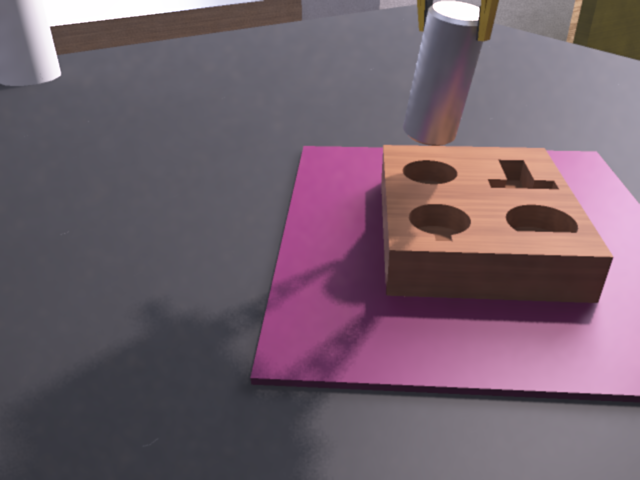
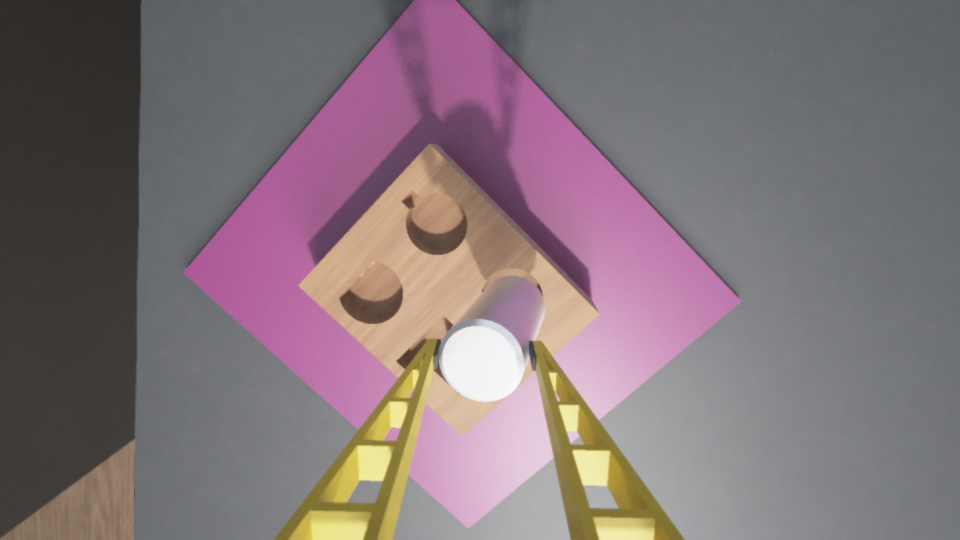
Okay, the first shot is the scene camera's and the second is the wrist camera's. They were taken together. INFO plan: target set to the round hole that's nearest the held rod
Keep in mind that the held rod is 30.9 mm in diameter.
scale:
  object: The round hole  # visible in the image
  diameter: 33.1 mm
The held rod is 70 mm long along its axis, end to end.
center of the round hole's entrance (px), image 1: (429, 171)
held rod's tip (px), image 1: (428, 133)
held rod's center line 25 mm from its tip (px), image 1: (438, 94)
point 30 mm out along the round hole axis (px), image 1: (434, 124)
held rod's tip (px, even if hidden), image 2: (513, 305)
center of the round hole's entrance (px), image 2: (511, 298)
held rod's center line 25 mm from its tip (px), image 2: (503, 322)
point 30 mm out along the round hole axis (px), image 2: (511, 316)
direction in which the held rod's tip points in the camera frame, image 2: [0.23, -0.22, 0.95]
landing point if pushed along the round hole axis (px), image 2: (513, 291)
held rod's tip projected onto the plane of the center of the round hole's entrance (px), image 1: (424, 173)

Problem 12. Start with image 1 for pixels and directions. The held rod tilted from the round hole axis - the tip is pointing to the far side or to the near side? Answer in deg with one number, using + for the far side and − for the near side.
6

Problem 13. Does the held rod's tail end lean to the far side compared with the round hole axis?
no

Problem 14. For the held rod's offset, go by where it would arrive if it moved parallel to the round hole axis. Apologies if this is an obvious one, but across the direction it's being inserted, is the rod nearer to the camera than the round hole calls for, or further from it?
nearer

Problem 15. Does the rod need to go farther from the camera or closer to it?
Farther from the camera, by 2.4 mm.

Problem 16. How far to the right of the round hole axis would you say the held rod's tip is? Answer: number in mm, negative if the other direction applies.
-2.9

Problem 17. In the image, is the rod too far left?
Yes

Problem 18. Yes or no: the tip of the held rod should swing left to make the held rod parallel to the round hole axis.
no

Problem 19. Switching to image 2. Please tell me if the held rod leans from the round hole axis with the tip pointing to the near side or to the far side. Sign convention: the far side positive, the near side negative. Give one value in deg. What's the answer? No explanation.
0
